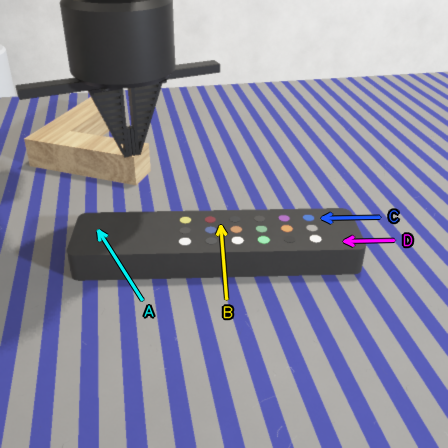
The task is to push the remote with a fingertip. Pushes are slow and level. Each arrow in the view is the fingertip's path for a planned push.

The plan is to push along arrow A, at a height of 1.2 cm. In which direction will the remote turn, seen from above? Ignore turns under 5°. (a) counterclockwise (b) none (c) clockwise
c
